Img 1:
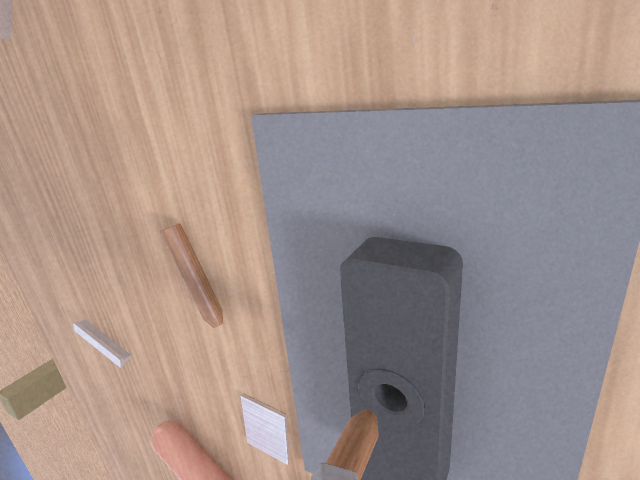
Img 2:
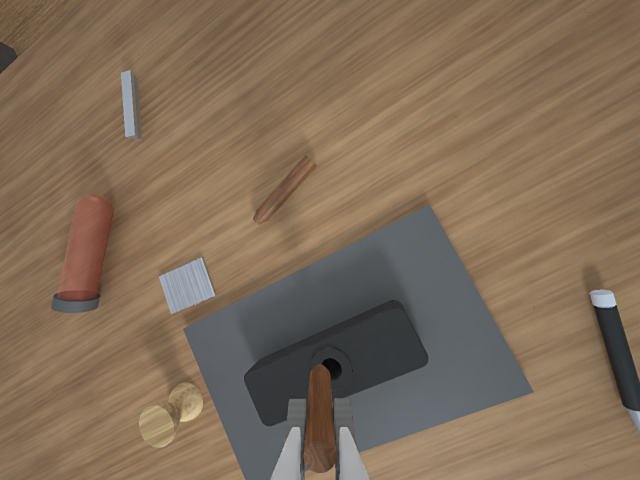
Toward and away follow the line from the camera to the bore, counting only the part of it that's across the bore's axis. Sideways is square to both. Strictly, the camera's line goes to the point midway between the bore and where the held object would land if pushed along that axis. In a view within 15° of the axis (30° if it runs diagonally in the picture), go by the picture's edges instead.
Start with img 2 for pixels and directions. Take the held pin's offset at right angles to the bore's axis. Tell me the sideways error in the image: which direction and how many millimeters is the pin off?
Left, 5.8 mm
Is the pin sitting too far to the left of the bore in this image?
Yes
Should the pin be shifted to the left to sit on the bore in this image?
No
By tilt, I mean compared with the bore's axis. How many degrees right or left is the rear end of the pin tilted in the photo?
11° right.
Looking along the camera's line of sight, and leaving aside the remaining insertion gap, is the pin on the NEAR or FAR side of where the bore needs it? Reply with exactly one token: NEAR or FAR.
NEAR
